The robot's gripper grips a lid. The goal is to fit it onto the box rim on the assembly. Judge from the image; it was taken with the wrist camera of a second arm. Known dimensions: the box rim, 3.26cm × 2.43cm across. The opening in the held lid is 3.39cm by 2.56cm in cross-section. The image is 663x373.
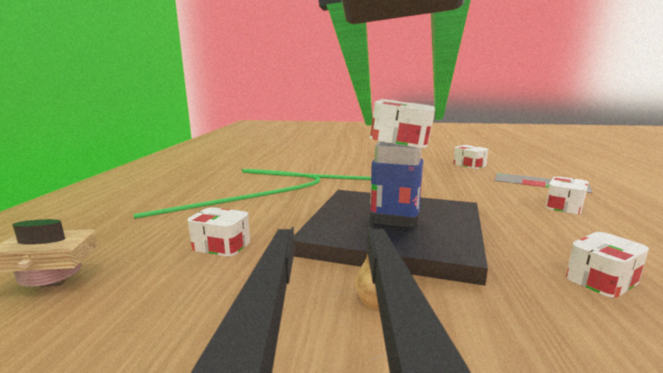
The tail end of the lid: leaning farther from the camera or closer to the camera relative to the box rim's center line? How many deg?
1° closer
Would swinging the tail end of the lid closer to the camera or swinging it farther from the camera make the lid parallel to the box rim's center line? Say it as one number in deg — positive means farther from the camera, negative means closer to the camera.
1
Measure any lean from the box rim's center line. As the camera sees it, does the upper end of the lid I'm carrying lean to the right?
Yes
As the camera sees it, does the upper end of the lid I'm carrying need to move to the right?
No
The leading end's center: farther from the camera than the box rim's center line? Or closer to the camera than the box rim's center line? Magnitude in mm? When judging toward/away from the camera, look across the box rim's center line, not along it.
Unclear from this view: probably between 33.0 mm closer and 16.0 mm closer. I'd look again from closer, or from another side.
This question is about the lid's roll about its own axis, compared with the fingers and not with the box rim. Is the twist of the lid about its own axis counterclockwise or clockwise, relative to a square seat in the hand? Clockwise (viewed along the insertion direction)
clockwise
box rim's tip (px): [398, 144]
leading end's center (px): [399, 140]
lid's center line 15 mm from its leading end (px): [403, 117]
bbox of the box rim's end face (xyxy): [374, 140, 422, 148]
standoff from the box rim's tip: 8.1 mm
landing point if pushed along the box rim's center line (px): [399, 151]
